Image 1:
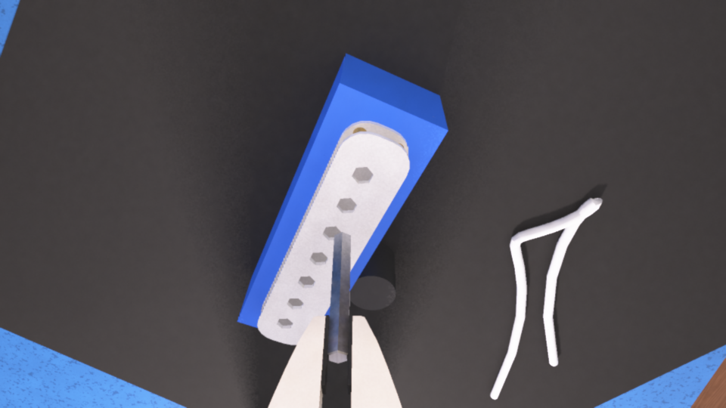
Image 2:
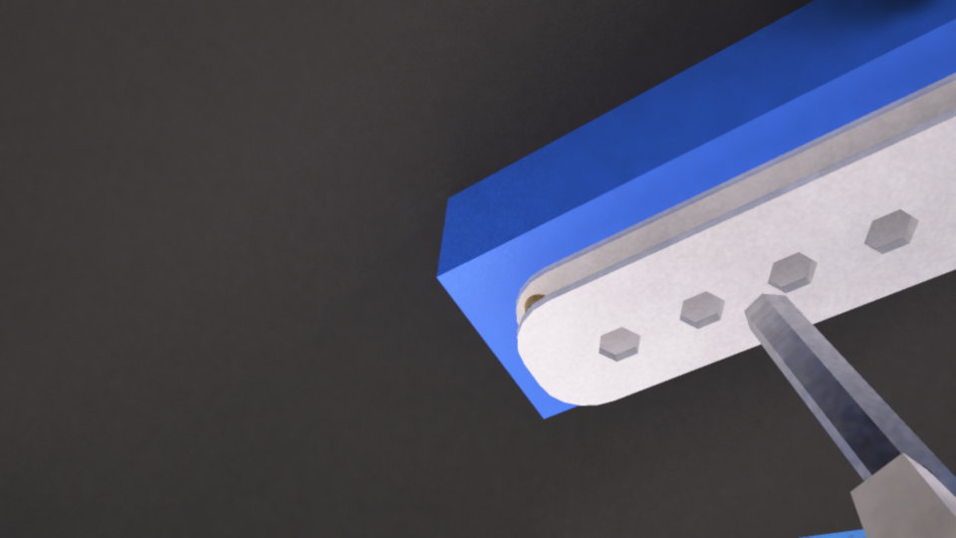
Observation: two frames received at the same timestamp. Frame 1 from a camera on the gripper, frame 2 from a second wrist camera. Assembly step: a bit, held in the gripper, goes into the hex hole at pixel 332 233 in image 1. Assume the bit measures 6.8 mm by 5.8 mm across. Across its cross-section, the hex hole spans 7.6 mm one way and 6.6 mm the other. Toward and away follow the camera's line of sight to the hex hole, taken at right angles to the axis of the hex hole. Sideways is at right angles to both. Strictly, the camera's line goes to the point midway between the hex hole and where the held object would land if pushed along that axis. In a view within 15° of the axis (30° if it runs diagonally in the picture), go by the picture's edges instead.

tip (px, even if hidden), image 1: [342, 237]
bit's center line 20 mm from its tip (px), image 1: [340, 281]
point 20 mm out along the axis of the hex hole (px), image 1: [326, 270]
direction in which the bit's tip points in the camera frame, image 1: [0.00, -0.67, 0.74]
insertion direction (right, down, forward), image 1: [0.04, -0.58, 0.81]
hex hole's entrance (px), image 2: [792, 273]
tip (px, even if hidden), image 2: [766, 311]
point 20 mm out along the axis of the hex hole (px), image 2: [855, 360]
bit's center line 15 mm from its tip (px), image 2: [818, 373]
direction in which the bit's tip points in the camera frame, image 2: [0.00, -0.45, 0.89]
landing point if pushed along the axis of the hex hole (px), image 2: [746, 279]
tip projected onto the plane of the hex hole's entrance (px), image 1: [344, 223]
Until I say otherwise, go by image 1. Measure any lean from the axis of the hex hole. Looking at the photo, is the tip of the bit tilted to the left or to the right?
To the left.
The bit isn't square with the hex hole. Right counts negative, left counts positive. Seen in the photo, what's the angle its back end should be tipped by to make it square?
3°
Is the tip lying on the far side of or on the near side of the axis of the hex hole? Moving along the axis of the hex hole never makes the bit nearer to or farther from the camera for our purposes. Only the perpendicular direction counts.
near side
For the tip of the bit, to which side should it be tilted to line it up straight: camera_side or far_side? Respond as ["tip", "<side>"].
["tip", "far_side"]
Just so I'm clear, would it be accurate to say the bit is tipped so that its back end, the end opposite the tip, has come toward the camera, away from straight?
No
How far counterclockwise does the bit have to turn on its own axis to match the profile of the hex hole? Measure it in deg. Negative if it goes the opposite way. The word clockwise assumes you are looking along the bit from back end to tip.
-24
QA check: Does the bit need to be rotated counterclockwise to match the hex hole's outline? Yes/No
No
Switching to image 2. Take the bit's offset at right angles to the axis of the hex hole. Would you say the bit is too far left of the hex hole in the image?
Yes
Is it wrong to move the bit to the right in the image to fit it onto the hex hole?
No
